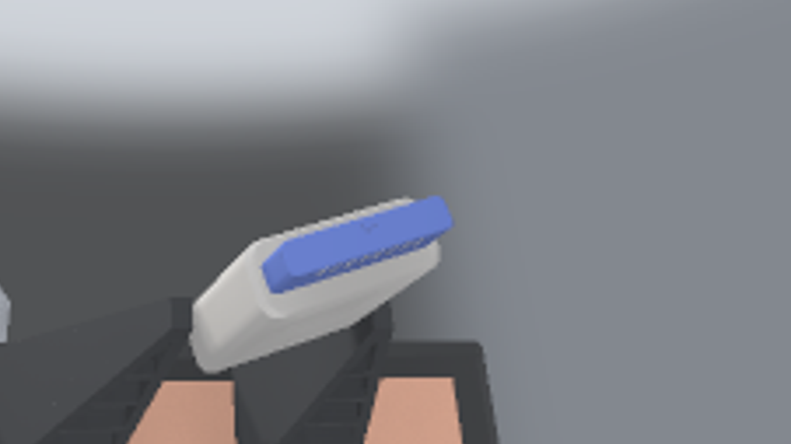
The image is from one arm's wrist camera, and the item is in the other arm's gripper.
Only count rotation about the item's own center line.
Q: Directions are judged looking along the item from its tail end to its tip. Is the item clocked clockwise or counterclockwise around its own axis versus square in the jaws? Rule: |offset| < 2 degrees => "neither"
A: Clockwise

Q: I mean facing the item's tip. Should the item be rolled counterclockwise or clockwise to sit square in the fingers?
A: Clockwise

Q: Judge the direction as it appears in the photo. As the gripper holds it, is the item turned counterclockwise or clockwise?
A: Counterclockwise
